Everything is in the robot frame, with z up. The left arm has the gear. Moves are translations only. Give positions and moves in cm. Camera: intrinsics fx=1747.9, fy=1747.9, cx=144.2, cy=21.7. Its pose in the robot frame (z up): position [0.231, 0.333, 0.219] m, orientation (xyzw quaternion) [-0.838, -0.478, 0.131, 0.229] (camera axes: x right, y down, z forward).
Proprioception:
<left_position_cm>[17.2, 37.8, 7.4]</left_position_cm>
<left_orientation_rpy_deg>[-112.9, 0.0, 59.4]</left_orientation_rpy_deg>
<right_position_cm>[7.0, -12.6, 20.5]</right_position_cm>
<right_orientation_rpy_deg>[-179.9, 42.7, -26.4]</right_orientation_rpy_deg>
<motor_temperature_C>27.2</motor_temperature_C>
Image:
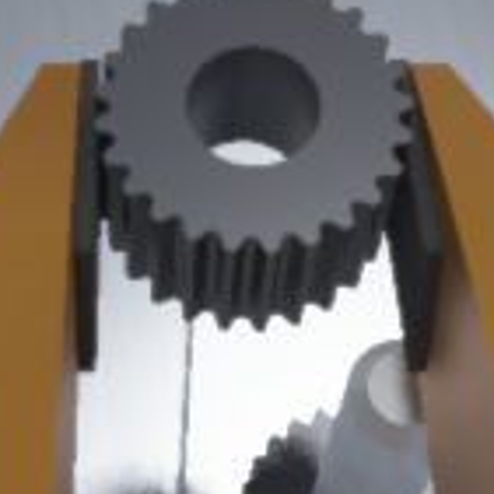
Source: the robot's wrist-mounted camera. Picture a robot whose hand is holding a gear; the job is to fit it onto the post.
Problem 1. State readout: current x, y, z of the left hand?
[17.2, 37.8, 7.4]
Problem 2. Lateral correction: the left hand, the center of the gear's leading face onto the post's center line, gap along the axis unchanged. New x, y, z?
[19.3, 38.3, 7.4]
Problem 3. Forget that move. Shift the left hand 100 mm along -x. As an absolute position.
[7.2, 37.8, 7.4]
